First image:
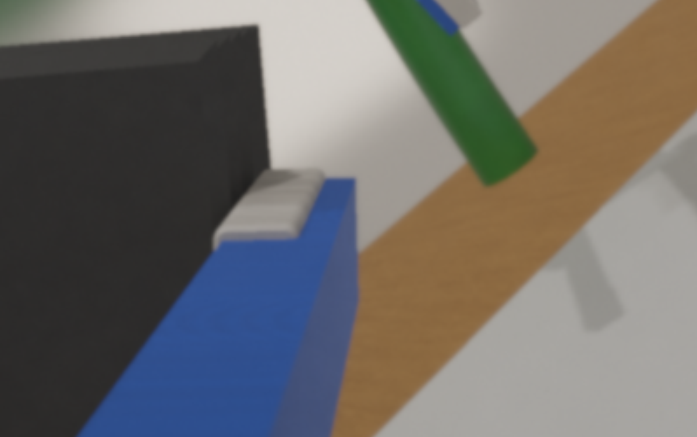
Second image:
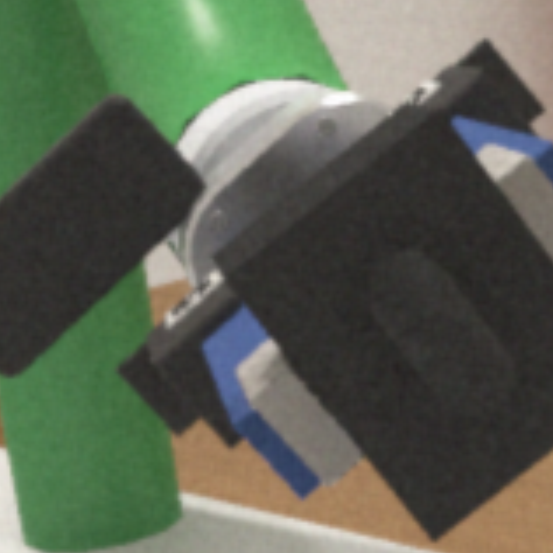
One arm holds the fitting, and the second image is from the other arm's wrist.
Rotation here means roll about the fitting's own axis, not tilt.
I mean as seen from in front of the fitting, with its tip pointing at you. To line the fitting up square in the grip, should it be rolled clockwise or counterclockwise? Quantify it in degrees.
counterclockwise, 4°
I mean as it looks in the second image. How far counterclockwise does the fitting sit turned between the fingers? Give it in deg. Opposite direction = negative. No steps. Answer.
-4
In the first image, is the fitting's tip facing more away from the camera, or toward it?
away
